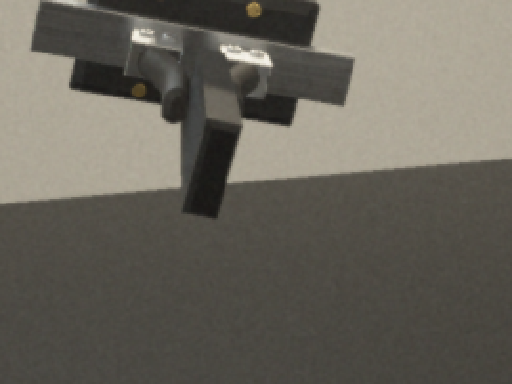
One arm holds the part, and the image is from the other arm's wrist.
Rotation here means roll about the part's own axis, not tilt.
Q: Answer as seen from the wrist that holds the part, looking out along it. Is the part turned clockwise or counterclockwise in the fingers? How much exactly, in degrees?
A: Counterclockwise, 2°
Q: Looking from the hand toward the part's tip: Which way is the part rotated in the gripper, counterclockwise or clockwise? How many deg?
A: Counterclockwise, 2°
